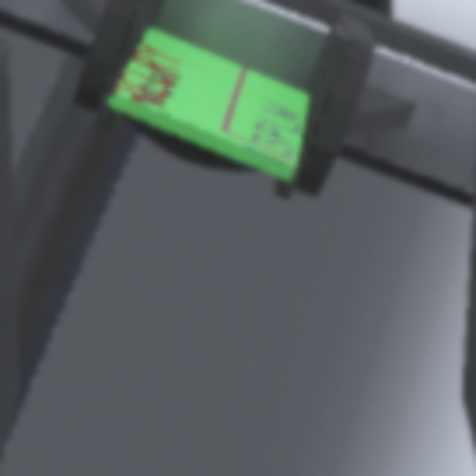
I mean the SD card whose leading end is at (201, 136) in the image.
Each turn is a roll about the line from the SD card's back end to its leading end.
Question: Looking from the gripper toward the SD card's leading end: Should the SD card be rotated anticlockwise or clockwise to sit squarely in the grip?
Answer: clockwise

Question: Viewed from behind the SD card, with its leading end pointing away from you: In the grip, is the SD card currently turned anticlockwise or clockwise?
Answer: anticlockwise
